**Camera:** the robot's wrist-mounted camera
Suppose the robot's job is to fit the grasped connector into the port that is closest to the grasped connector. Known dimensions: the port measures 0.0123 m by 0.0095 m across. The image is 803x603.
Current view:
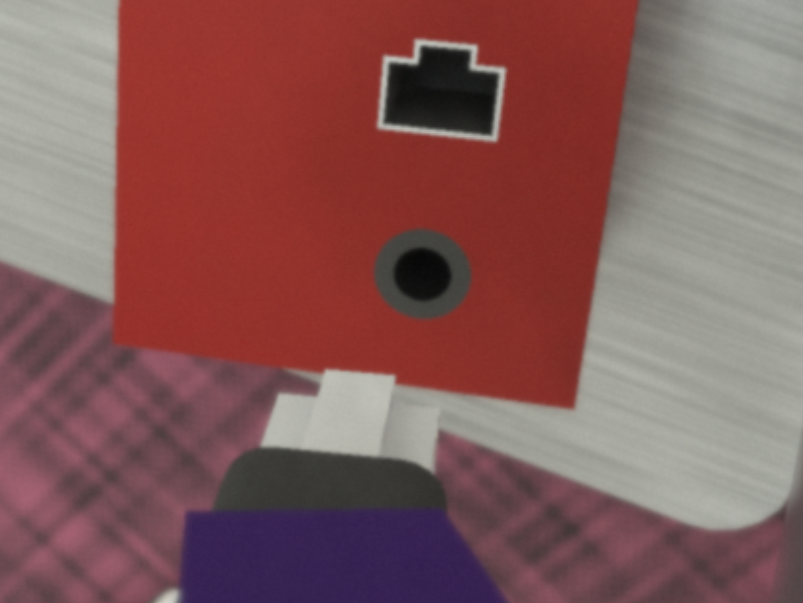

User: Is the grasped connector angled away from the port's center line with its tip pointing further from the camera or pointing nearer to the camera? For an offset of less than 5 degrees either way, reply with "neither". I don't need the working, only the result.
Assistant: neither
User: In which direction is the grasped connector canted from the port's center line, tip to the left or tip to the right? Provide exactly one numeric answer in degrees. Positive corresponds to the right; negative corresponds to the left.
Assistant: -2.9
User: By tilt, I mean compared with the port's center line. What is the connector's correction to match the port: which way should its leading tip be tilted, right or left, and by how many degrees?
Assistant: Right, 2.9 degrees
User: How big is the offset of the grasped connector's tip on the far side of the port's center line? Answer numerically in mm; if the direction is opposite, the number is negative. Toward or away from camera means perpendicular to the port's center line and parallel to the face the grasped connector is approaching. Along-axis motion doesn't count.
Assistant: -2
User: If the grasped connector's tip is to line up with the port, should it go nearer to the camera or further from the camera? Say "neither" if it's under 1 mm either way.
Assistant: further
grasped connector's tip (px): (356, 439)
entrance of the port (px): (440, 98)
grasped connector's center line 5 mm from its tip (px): (349, 470)
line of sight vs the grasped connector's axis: 26.3 degrees
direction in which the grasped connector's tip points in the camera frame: [0.22, -0.43, 0.88]
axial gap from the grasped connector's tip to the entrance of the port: 82 mm
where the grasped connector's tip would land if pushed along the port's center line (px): (484, 100)
